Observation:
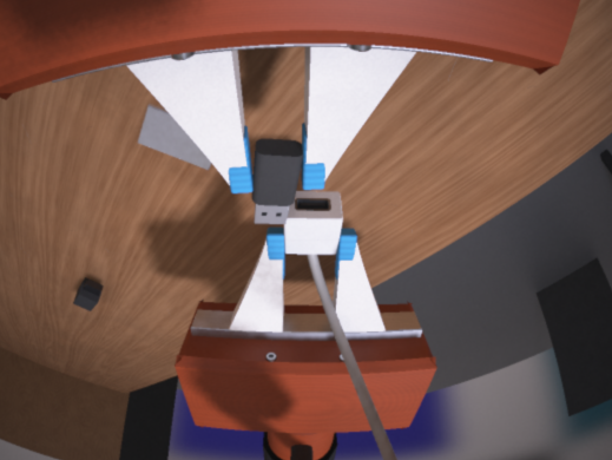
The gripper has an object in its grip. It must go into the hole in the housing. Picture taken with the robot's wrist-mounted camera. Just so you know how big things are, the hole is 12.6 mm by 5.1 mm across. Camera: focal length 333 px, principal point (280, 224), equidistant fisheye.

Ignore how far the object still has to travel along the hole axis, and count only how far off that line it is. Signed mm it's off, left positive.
16.6 mm

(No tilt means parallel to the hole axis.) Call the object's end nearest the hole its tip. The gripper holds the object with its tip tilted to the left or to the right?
The tip is tilted to the left.

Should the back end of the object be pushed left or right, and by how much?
Left, 8°

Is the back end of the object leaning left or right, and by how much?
Right, 8°

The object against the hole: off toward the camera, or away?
toward the camera

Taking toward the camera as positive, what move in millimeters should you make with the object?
-8.6 mm
